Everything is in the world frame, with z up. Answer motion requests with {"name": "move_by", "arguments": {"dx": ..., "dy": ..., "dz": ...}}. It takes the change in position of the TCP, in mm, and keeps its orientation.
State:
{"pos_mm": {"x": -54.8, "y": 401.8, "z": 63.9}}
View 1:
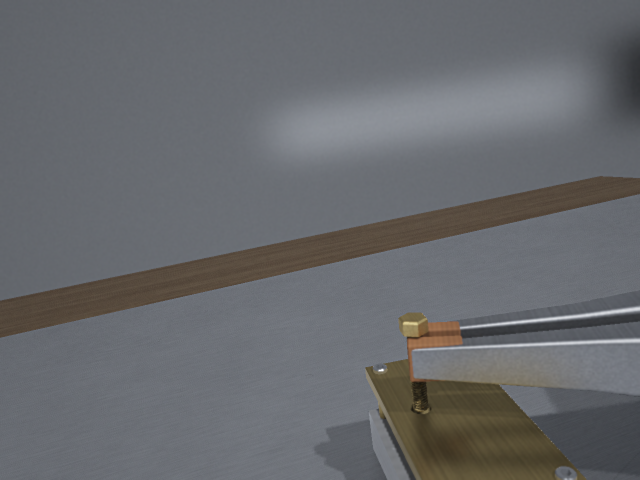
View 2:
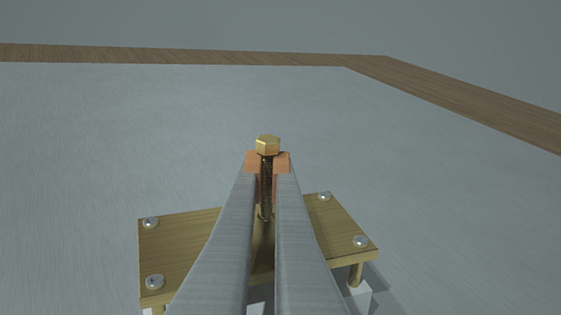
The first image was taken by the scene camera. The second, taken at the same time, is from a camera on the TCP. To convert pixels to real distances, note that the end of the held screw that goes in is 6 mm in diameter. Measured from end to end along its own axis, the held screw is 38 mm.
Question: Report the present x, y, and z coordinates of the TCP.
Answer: {"x": -54.8, "y": 401.8, "z": 63.9}
